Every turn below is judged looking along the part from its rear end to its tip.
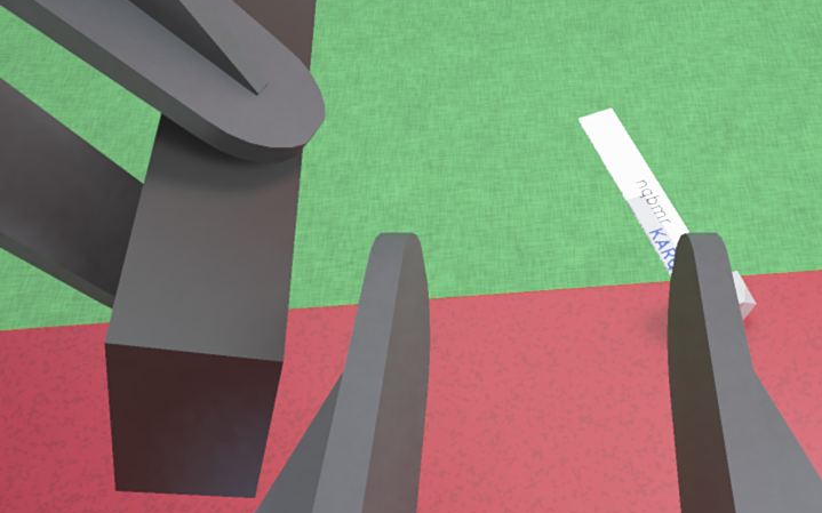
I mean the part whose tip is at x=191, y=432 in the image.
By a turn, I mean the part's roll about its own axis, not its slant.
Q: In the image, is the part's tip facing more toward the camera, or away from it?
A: toward
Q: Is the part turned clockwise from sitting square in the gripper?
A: yes
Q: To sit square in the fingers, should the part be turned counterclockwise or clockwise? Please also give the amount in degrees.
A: 18 degrees counterclockwise
